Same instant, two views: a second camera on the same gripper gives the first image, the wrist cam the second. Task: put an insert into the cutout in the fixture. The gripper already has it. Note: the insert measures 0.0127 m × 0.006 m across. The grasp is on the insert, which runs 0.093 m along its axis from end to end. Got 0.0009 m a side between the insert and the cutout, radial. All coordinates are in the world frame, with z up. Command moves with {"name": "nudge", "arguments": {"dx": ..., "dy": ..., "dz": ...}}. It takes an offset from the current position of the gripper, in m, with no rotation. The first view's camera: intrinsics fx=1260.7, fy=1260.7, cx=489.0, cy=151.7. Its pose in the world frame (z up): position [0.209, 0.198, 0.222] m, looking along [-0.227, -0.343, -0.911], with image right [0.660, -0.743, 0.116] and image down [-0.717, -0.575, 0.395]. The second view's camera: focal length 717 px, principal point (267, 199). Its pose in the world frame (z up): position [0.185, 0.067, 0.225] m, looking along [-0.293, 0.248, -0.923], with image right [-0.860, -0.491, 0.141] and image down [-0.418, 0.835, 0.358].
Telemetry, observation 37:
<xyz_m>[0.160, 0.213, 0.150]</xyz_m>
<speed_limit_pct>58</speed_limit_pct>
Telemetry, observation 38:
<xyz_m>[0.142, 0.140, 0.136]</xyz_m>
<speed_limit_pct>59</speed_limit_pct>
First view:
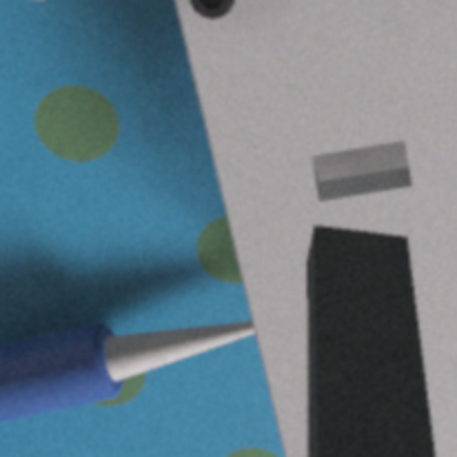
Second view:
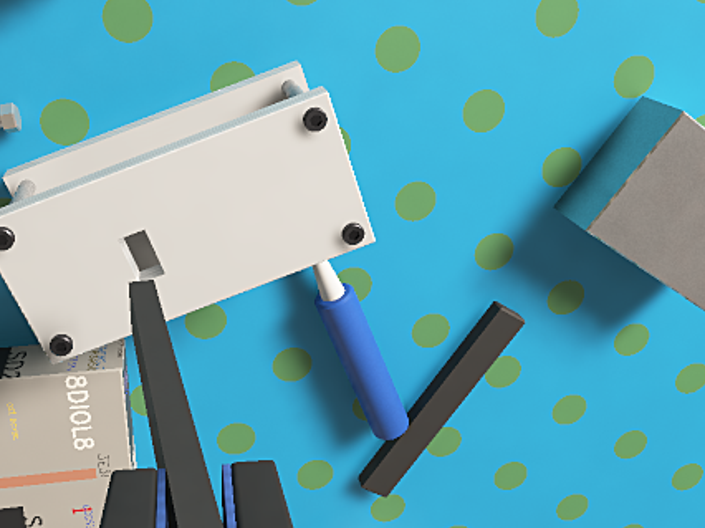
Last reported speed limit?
59%
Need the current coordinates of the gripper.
[0.142, 0.140, 0.136]
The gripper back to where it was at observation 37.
{"name": "nudge", "arguments": {"dx": 0.018, "dy": 0.073, "dz": 0.014}}
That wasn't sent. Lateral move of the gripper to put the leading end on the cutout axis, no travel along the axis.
{"name": "nudge", "arguments": {"dx": 0.001, "dy": -0.001, "dz": 0.000}}
